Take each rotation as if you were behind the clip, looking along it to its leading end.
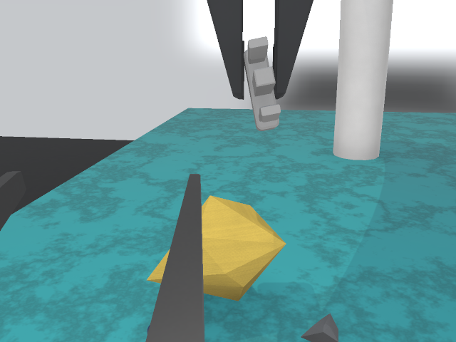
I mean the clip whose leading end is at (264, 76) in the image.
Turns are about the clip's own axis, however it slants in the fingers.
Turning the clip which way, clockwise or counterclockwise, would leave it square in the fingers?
Counterclockwise
